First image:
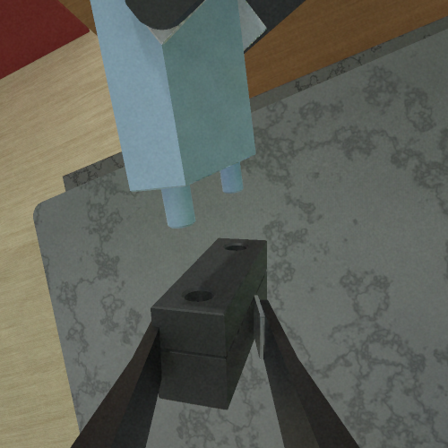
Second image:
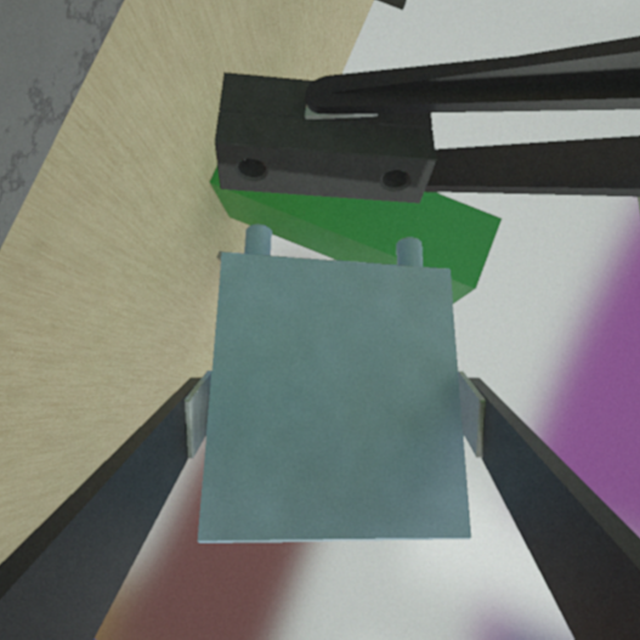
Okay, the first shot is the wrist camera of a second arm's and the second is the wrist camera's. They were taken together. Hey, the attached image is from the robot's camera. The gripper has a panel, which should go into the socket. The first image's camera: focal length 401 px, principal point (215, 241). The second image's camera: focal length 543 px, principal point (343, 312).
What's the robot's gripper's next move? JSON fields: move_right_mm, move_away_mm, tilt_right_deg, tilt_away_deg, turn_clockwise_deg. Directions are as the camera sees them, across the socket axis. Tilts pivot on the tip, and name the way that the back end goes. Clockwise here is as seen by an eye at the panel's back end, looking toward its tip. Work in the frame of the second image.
{"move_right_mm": -3.3, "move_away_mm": -1.2, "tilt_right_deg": 0, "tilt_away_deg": -6, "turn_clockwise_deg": -4}

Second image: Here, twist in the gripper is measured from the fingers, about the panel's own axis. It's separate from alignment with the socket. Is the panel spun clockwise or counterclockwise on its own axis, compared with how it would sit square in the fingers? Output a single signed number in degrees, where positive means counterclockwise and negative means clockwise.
-10
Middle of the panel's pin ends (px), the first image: (211, 205)
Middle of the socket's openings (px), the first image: (220, 266)
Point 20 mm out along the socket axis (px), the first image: (217, 205)
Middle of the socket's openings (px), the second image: (324, 175)
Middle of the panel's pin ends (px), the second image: (335, 236)
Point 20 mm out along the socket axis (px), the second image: (323, 231)
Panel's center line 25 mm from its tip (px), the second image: (335, 320)
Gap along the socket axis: 21 mm
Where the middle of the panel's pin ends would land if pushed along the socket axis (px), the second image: (335, 178)
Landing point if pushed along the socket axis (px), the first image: (214, 270)

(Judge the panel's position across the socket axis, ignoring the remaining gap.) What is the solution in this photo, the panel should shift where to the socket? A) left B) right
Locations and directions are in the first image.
B

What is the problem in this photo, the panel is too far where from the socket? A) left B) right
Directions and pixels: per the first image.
A

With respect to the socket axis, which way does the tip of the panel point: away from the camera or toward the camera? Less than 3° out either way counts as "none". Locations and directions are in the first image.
none

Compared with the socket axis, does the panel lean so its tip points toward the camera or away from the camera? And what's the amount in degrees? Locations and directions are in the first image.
1° toward
